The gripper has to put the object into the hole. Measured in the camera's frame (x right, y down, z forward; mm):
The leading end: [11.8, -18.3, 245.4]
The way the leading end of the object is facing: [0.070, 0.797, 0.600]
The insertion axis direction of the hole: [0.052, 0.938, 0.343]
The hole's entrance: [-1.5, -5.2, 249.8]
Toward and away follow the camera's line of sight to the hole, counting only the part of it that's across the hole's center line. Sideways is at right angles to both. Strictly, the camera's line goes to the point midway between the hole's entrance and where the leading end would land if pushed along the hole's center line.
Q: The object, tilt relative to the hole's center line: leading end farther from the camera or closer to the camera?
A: Farther

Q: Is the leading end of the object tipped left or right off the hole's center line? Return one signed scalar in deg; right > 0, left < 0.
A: +1

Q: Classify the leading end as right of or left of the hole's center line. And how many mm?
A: 14 mm right

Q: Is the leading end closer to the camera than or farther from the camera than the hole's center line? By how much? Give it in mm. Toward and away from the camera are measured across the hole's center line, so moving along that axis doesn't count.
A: 0 mm
